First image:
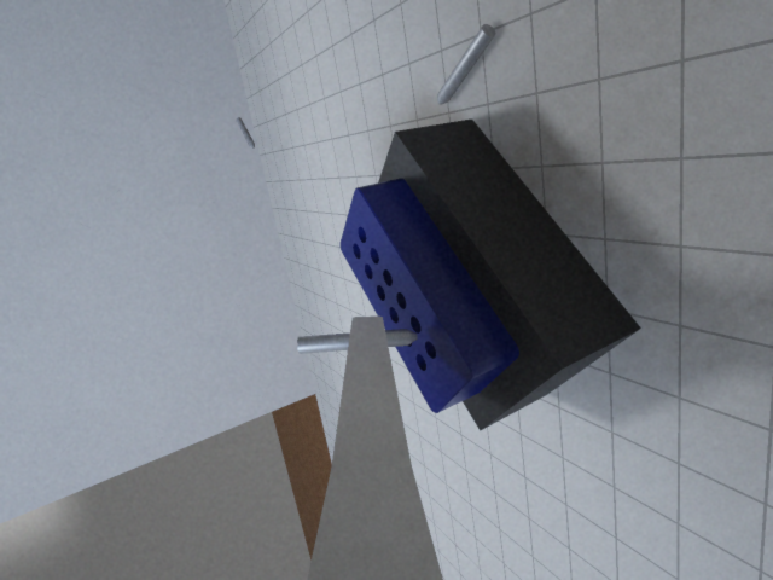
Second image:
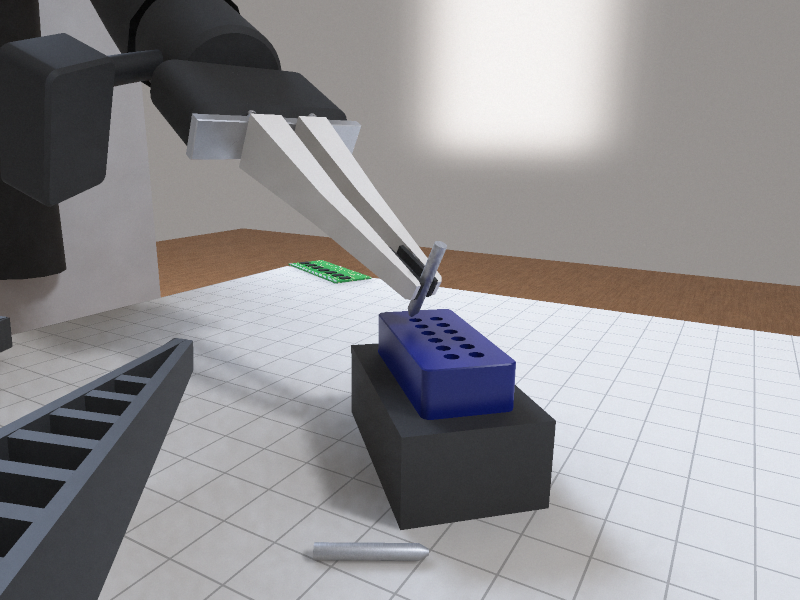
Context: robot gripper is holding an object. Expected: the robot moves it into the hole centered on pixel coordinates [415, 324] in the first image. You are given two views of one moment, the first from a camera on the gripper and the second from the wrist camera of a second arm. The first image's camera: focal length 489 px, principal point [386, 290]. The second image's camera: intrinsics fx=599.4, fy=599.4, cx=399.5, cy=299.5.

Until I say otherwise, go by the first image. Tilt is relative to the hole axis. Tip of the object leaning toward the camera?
Yes

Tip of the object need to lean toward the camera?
No

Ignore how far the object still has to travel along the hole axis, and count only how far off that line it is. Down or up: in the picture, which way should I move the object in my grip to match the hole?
up

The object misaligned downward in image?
Yes

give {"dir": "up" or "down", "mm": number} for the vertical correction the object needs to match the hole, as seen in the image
{"dir": "up", "mm": 3}

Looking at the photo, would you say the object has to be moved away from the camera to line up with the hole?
Yes

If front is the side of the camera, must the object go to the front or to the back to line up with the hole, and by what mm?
To the back, 5 mm.

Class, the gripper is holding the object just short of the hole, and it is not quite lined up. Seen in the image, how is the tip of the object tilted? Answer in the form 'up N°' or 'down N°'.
down 17°
